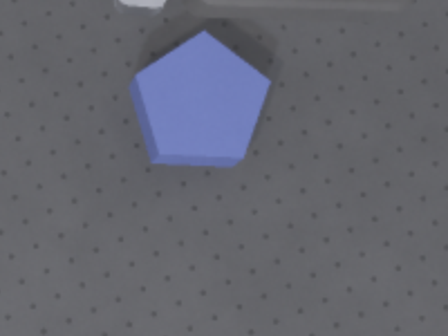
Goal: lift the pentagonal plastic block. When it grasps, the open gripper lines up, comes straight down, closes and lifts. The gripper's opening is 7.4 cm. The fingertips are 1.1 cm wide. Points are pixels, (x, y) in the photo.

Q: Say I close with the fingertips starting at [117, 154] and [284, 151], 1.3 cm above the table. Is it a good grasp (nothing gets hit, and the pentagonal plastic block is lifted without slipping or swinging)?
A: Yes.
